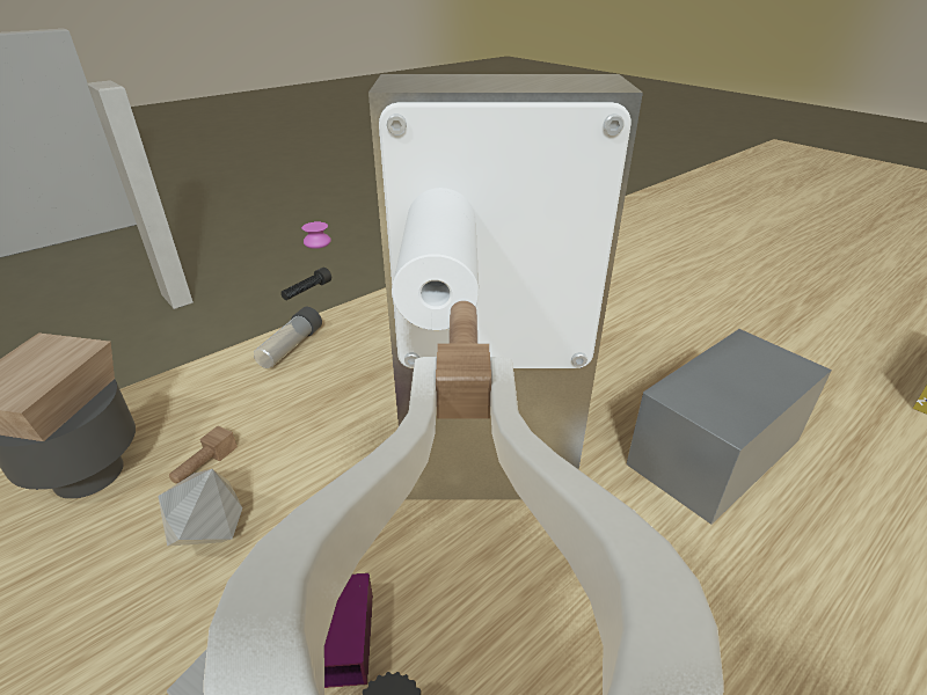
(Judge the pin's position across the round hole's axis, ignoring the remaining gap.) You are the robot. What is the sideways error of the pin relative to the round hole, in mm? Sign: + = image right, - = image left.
+7.2 mm
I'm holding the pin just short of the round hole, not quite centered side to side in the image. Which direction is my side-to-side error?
Rightward.
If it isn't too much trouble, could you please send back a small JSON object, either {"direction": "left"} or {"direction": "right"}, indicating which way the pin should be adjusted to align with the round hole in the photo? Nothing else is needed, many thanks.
{"direction": "left"}
